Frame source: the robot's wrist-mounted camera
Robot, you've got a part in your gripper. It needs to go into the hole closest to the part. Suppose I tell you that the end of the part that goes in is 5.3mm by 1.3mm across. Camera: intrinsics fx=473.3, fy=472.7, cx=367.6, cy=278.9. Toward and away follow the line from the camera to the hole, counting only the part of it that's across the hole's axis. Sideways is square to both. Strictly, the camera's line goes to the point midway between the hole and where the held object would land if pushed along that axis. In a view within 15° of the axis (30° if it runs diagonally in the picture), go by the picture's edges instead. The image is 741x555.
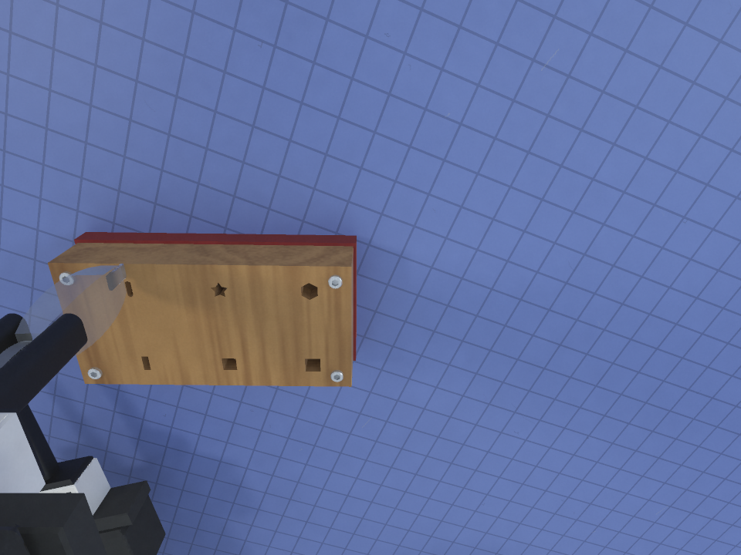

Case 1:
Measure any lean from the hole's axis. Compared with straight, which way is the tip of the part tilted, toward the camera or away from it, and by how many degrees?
Away from the camera, 4°
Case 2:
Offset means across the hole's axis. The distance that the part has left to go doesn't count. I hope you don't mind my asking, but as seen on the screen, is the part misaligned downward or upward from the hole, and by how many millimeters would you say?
Upward, 5.6 mm
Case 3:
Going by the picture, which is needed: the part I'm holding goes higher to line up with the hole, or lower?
lower
